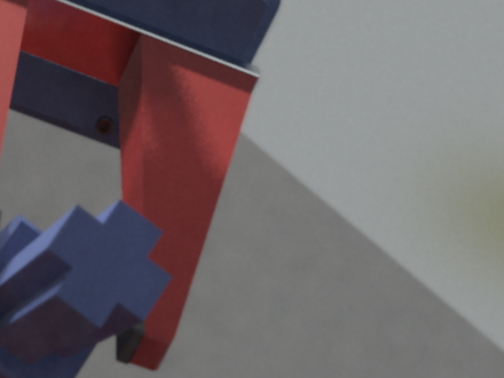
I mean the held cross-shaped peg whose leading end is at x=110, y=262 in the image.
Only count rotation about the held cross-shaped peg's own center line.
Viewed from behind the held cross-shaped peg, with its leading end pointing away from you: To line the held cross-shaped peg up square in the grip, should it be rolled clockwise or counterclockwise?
Clockwise
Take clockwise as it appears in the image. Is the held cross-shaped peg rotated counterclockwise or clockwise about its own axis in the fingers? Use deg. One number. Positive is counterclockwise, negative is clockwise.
-18
